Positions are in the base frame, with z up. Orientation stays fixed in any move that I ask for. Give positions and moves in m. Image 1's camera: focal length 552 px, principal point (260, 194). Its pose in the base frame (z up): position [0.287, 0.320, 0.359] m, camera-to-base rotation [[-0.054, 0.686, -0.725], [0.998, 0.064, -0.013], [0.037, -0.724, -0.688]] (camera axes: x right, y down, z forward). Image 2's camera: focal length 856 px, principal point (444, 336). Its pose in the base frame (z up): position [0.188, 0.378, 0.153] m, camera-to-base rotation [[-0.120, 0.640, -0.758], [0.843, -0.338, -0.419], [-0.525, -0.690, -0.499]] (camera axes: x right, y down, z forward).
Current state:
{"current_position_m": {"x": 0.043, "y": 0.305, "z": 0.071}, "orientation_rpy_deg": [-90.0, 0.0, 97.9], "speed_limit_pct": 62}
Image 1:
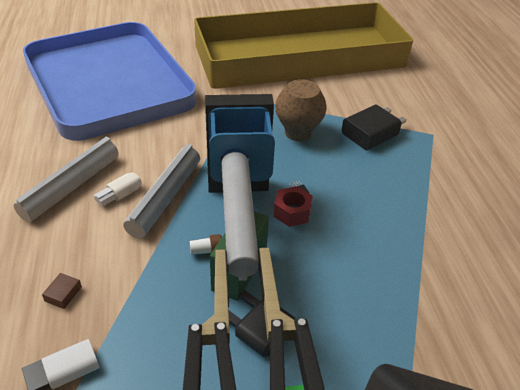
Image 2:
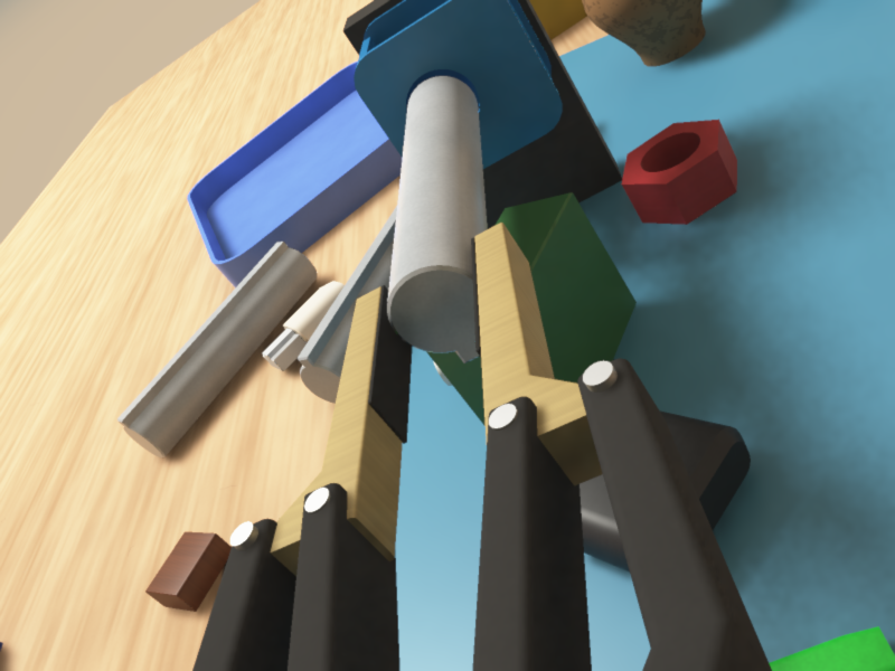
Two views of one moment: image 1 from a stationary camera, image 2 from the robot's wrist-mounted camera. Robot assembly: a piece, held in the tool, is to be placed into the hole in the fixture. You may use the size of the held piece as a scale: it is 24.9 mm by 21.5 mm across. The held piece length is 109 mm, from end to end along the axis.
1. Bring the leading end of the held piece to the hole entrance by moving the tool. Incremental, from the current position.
{"x": -0.003, "y": -0.001, "z": 0.000}
